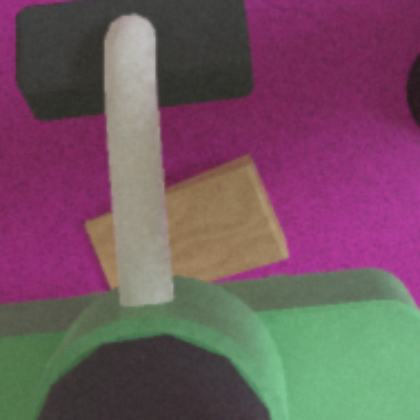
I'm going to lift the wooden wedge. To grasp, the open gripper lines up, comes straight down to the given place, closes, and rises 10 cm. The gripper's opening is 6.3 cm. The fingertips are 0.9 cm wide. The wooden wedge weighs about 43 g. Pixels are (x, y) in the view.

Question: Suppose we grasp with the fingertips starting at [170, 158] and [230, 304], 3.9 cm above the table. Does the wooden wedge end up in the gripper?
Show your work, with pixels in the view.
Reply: Way in: clear.
Between the pads: nothing. They close 0.8 cm short of it.
Answer: No
